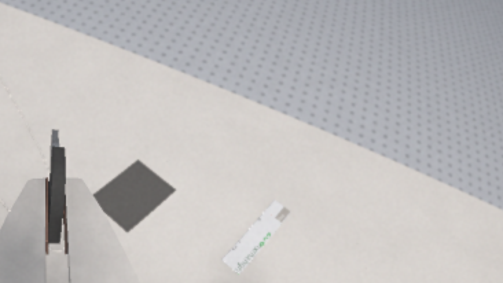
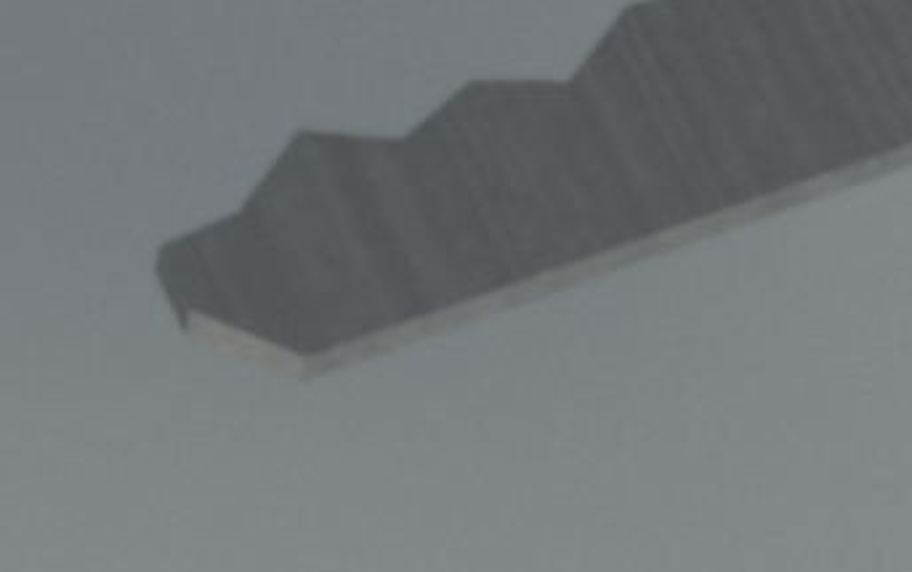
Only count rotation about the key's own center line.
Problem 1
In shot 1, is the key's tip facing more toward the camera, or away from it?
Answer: Away
